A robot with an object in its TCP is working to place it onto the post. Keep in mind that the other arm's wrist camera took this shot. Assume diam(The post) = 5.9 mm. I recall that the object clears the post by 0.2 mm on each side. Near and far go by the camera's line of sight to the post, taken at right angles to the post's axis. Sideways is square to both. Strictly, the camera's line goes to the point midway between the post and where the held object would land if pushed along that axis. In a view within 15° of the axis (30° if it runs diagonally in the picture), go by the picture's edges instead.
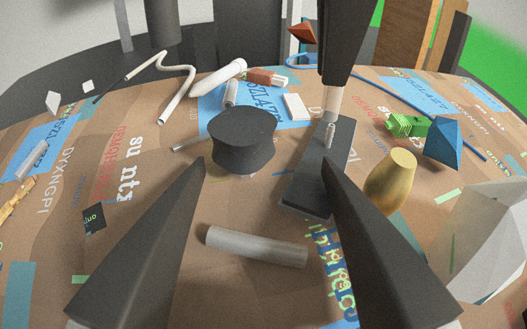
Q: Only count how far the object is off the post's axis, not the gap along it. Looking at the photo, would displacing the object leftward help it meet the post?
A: No
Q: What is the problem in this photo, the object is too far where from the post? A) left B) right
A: A
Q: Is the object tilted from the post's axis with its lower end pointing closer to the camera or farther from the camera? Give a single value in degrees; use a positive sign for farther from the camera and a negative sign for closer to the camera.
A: +1
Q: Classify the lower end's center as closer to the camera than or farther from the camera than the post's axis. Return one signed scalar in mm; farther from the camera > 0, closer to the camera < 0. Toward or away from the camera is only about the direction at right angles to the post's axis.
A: -5
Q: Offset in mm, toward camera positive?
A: 5 mm
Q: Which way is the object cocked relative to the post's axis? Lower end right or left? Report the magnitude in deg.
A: 1° right
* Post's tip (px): (331, 125)
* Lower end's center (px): (328, 117)
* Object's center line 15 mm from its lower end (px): (332, 96)
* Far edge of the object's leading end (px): (329, 113)
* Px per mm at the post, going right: 1.5
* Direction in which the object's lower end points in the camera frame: [0.00, 0.70, 0.71]
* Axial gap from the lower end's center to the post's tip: 8 mm
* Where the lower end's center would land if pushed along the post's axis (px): (326, 127)
